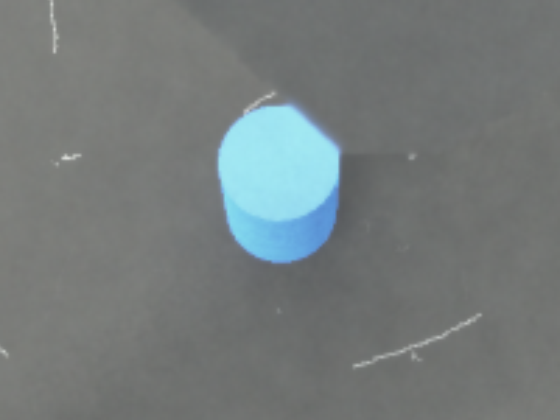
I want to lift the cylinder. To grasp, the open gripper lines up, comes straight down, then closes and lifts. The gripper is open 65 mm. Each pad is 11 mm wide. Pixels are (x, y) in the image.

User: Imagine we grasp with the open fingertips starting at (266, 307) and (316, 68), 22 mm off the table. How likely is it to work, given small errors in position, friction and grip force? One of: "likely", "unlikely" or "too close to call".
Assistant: likely
